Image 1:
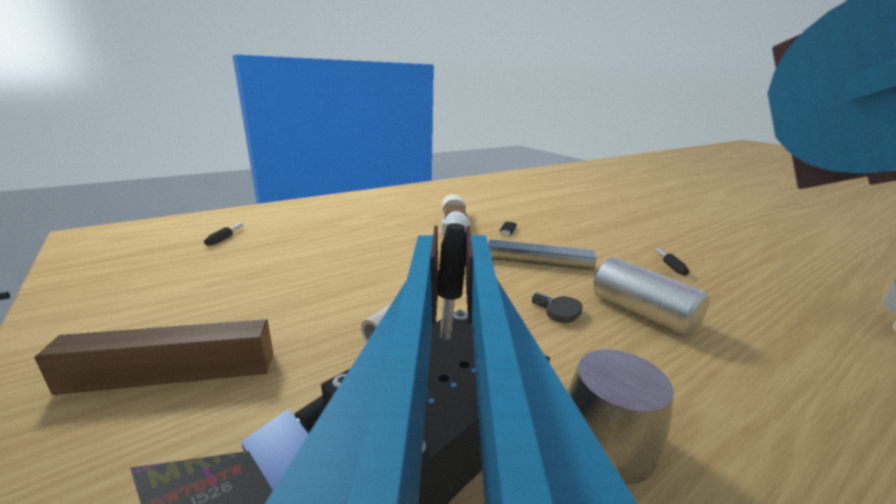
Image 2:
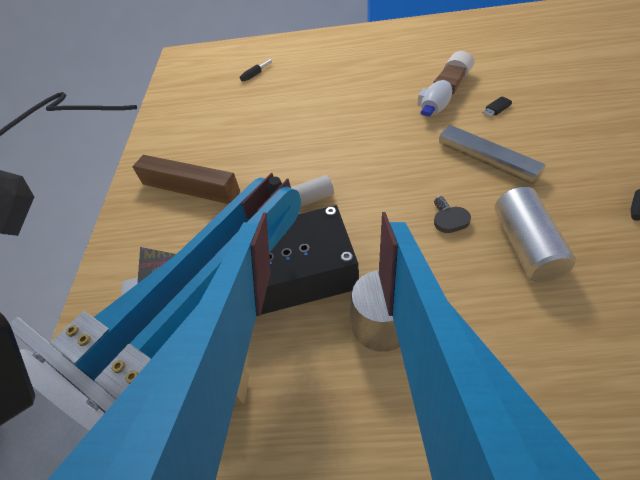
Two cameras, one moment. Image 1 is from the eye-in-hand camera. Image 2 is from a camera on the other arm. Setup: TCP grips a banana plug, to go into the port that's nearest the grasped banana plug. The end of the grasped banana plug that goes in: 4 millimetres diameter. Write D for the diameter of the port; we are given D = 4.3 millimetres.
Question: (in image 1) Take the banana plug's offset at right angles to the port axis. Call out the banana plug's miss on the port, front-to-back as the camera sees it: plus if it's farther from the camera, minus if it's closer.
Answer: +3 mm
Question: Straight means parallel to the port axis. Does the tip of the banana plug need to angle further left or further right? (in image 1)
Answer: Further right
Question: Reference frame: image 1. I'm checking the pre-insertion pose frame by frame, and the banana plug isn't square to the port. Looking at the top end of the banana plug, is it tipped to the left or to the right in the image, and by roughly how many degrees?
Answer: To the right, about 3°
